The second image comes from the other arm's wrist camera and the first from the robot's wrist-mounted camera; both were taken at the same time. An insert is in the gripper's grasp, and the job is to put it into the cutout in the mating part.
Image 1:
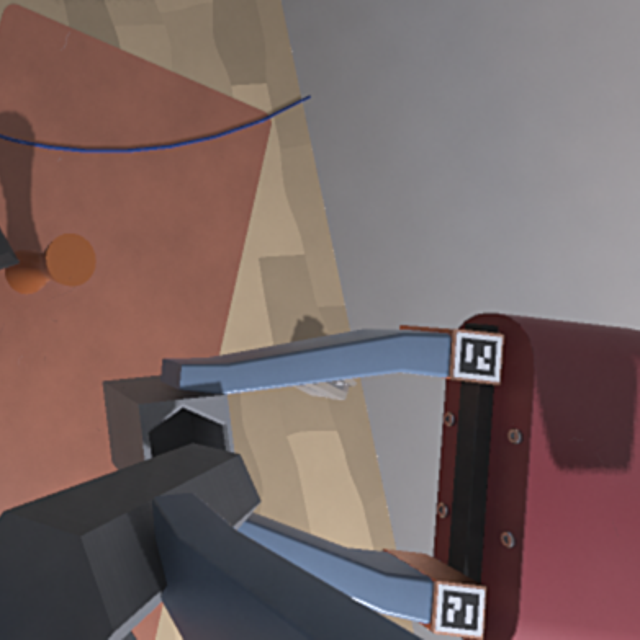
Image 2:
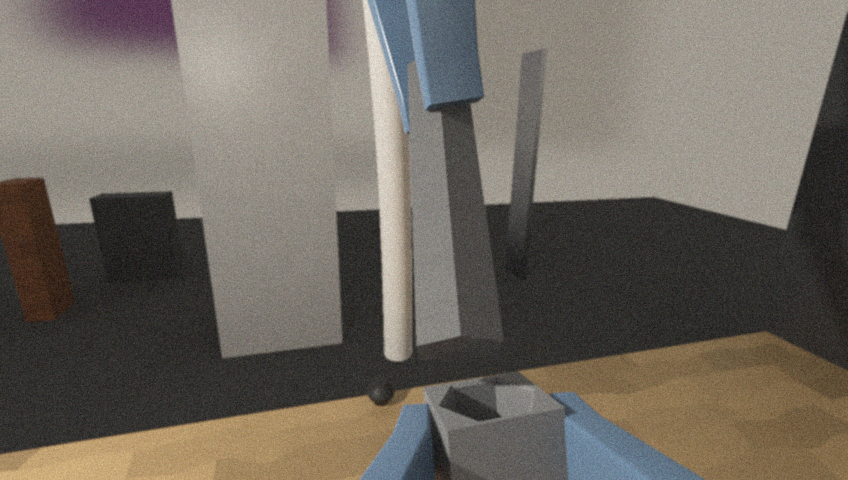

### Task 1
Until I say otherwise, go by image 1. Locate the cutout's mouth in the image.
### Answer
(189, 450)

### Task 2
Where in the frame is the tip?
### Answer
(212, 488)

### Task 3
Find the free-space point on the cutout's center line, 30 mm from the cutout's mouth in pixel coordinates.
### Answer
(223, 474)

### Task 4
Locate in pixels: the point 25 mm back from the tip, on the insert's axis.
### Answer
(190, 501)

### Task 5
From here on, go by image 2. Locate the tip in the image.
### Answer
(459, 350)

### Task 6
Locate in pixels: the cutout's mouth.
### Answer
(487, 396)

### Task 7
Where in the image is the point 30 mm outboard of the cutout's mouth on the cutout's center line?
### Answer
(480, 300)

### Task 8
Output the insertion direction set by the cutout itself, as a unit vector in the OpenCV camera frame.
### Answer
[0.08, 0.99, 0.05]

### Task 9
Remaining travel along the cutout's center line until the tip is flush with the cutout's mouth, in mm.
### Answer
16.1 mm

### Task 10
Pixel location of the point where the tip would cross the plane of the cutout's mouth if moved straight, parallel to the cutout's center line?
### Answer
(463, 402)

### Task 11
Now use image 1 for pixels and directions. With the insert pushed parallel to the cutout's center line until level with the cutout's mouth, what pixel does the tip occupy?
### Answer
(194, 474)

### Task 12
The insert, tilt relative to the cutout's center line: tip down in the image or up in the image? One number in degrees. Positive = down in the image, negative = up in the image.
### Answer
5

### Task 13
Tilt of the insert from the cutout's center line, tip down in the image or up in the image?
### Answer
Down

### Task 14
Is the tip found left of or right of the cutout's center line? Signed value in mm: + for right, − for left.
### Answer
1.6

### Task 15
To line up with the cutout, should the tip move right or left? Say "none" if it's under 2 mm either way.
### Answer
none

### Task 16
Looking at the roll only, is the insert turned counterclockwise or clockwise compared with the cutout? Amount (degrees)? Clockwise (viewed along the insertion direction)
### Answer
16° counterclockwise

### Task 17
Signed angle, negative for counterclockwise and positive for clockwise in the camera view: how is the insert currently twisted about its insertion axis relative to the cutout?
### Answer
-16°

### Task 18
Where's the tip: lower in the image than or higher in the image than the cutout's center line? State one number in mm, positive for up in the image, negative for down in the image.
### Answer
-7.9

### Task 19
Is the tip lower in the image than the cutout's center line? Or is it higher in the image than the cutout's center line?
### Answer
Lower

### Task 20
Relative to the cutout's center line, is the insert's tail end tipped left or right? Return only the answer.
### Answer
Left

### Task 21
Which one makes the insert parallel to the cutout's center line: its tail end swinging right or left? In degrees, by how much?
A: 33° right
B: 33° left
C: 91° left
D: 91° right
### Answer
A
